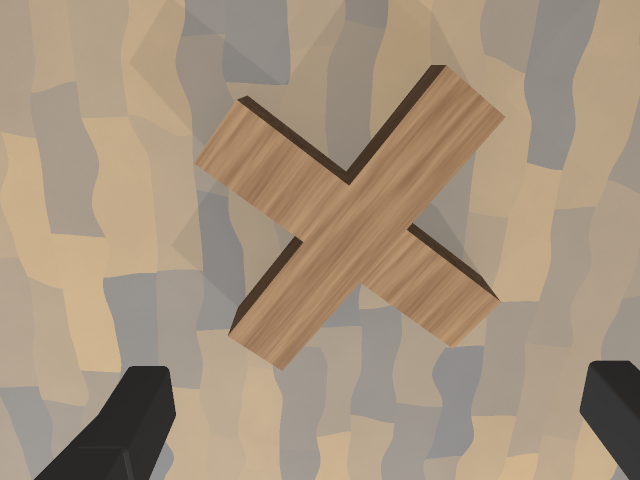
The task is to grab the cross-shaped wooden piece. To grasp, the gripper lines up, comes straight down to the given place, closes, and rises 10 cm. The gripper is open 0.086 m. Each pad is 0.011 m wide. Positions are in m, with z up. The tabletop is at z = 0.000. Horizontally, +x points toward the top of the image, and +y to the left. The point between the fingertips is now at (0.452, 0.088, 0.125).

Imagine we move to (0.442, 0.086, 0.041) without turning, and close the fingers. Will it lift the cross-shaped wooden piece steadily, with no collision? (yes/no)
no

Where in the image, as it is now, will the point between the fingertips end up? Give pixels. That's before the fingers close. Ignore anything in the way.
(357, 272)
